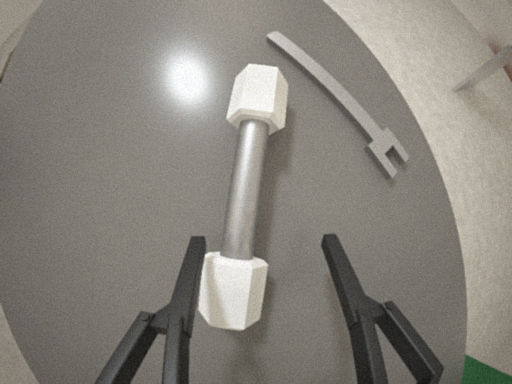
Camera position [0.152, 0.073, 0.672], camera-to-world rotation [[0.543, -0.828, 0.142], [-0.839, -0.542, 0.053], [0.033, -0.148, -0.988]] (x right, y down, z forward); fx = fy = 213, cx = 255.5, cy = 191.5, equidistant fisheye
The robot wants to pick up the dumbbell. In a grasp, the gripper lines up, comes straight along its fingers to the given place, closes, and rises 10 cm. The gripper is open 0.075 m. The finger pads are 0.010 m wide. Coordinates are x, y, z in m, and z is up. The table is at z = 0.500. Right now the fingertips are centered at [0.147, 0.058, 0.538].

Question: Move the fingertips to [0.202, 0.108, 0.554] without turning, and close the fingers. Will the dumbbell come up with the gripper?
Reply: No.

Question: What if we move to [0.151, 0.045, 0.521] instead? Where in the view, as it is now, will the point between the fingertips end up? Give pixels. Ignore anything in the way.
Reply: [281, 245]

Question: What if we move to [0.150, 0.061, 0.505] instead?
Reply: [259, 233]

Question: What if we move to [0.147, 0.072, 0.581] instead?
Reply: [245, 233]

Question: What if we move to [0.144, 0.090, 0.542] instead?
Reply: [218, 218]
